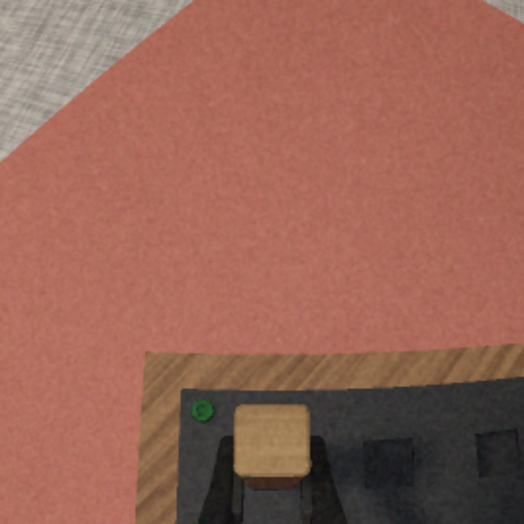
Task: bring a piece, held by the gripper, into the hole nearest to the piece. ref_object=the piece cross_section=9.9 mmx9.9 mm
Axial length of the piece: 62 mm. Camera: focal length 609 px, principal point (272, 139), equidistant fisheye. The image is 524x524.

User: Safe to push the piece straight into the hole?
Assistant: Yes. It's lined up and straight, so push it straight in.
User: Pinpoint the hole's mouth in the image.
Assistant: (272, 467)
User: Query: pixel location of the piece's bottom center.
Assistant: (272, 468)
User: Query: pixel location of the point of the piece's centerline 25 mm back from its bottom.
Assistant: (272, 460)
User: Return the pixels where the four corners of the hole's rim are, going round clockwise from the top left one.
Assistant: (248, 444), (296, 444), (297, 490), (247, 490)
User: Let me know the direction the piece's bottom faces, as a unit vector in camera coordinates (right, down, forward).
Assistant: [0.00, 0.57, 0.82]
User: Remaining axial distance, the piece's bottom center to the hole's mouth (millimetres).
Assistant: Unclear from nearly end-on: probably 0 to 7 mm. A side view would settle it.
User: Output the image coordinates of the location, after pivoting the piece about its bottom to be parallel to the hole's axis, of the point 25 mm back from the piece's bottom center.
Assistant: (272, 461)
